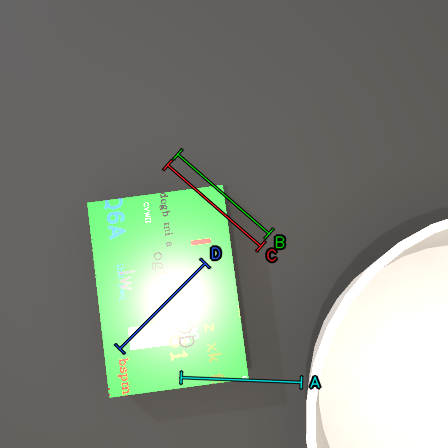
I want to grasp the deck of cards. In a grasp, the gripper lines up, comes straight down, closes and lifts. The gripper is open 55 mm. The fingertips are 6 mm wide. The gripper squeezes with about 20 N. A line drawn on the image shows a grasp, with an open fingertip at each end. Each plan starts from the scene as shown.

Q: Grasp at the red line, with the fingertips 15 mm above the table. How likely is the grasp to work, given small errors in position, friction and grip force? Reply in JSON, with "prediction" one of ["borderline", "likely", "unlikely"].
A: {"prediction": "unlikely"}

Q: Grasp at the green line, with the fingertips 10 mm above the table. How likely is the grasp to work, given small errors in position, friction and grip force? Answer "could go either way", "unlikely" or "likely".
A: unlikely
